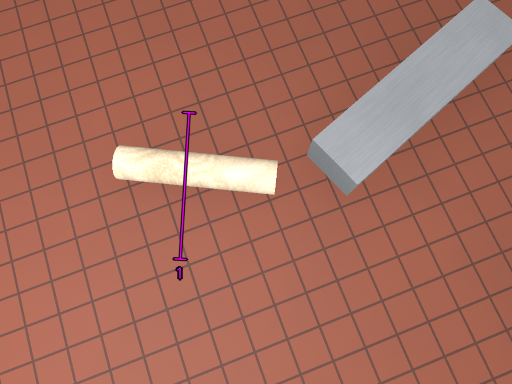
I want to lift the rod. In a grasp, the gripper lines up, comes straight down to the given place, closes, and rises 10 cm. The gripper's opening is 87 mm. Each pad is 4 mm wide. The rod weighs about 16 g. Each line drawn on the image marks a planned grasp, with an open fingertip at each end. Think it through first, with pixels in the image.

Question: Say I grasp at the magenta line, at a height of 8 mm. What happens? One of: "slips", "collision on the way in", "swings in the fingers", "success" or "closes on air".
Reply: Open fingertips: [180, 259] and [189, 112]
Way in: clear.
The fingers overlap it by 12 mm from their tips.
Width at the pads: 19 mm
Once gripped, the pads press on it head-on.
Weight: about 16 g
Center of mass: [197, 169], 7 mm horizontally from the middle of where it's gripped
The pads can hold that.
Answer: success
